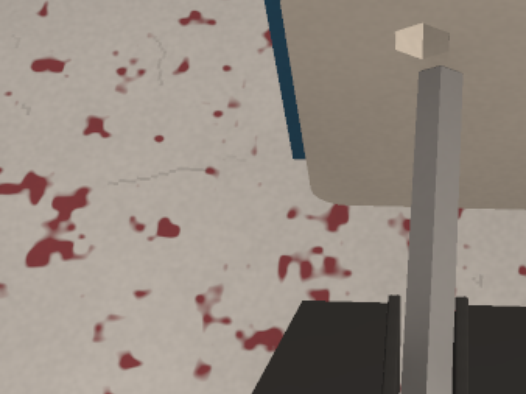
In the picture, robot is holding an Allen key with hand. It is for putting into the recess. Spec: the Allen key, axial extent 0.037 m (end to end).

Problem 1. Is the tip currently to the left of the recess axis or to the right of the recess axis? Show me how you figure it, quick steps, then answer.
Tip at (440, 76), recess at (422, 41)
Gap along the axis ≈ 1.8 mm
Pushed straight in, it lands at (441, 58)
Its miss has a component of 19.5 px to the right
Scale that way ≈ 12.35 px/mm
Offset = 19.5 / 12.35 = 1.6 mm
Final answer: Right
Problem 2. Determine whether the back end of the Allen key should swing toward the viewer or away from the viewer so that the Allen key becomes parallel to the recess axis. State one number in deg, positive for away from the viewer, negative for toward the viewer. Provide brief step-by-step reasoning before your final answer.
Tip at (440, 76)
20 mm back along its center line: (430, 310)
If it were straight, that would be at (434, 306)
The difference has a component of 3.9 px away from the viewer
At about 5.39 px/mm, that's 3.9 / 5.39 = 0.7 mm
Its back end leans asin(0.7 / 20) = 2° that way, so its tip points toward the viewer
Final answer: -2
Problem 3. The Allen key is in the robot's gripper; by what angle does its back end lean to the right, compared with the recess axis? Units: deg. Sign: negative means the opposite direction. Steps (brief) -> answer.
Tip at (440, 76)
20 mm back along its center line: (430, 310)
If it were straight, that would be at (434, 306)
The difference has a component of 4.3 px to the left
At about 13.75 px/mm, that's 4.3 / 13.75 = 0.3 mm
Its back end leans asin(0.3 / 20) = 1° that way, so its tip points to the right
Final answer: -1
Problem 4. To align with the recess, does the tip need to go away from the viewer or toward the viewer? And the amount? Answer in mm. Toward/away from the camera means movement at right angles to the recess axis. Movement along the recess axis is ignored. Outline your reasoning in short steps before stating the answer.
Tip at (440, 76), recess at (422, 41)
Gap along the axis ≈ 1.8 mm
Pushed straight in, it lands at (441, 58)
Its miss has a component of 16.4 px away from the viewer
Scale that way ≈ 7.1 px/mm
Offset = 16.4 / 7.1 = 2.3 mm
Final answer: Toward, 2.3 mm
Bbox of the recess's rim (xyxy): [394, 24, 449, 58]
